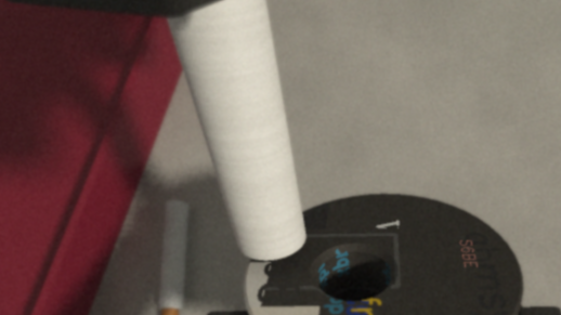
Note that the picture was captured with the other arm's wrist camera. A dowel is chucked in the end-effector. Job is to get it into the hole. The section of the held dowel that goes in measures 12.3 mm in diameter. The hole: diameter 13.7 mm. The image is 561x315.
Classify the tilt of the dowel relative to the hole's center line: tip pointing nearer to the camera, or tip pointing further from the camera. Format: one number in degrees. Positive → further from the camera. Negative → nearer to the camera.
0

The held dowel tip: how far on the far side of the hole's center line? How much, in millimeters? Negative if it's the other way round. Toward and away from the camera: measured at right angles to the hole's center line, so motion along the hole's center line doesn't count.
8.3

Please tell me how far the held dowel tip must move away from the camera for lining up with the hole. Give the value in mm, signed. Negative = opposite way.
-8.3

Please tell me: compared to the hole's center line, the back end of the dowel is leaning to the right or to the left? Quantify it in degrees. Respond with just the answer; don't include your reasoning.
0°

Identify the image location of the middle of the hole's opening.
(353, 270)

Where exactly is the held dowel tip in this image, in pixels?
(272, 238)

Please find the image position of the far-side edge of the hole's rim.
(348, 247)

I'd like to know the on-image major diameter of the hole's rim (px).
76

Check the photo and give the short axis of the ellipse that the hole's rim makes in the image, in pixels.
49

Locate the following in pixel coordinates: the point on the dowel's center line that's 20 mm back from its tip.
(246, 130)

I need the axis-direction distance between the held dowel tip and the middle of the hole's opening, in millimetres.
3.2

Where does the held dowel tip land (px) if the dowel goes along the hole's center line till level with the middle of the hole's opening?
(275, 252)

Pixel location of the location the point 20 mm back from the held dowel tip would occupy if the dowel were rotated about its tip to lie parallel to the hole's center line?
(246, 130)

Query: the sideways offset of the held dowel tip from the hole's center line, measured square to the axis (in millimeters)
15.9
